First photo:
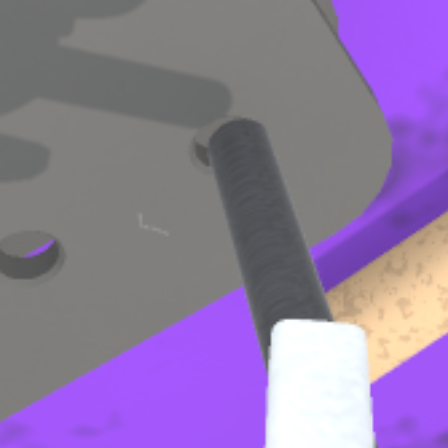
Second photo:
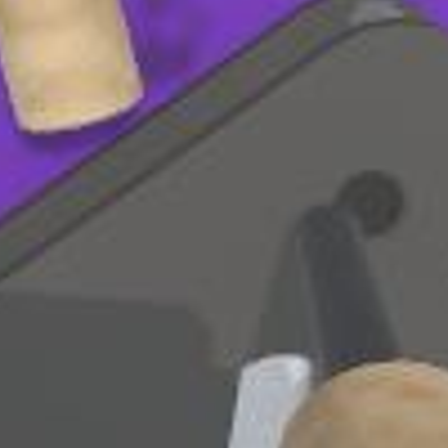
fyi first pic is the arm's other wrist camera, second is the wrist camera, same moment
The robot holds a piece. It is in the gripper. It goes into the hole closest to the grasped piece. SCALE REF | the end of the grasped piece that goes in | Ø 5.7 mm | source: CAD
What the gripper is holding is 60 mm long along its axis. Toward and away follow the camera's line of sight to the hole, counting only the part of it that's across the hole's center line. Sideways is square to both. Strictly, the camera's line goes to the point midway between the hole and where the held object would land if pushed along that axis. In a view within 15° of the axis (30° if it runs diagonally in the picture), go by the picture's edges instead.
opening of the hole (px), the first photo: [226, 147]
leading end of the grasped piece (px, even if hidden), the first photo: [237, 142]
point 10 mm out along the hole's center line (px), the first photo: [246, 220]
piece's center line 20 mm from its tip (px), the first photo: [286, 299]
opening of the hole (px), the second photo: [370, 208]
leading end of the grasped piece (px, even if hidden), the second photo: [327, 232]
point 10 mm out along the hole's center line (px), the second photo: [391, 241]
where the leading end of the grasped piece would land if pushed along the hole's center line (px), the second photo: [319, 215]
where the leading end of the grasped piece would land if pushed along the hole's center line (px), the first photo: [227, 107]
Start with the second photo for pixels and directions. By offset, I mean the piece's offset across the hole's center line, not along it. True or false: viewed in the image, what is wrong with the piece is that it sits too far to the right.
False
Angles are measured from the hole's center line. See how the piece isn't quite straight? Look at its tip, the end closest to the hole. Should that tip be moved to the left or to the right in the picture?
Left
